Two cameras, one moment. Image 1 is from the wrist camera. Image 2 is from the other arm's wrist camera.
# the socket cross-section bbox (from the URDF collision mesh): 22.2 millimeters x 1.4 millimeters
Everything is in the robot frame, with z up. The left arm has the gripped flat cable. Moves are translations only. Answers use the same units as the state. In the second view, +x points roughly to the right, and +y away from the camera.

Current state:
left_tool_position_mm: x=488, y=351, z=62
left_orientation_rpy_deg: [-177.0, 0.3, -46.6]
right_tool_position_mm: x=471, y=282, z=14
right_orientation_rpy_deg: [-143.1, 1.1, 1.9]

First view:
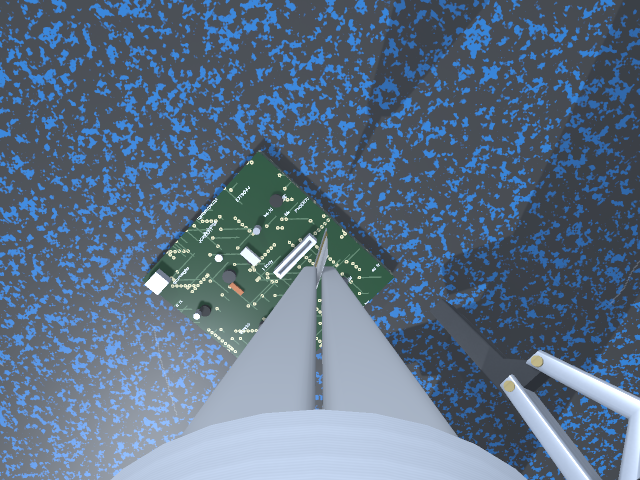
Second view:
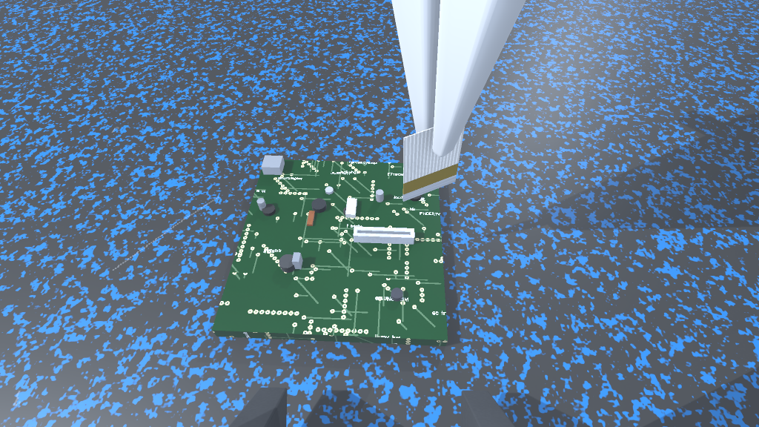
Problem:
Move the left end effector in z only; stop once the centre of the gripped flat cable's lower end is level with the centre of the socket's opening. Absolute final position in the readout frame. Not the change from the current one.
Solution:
x=488, y=351, z=34

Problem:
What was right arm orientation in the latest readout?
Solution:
[-143.1, 1.1, 1.9]
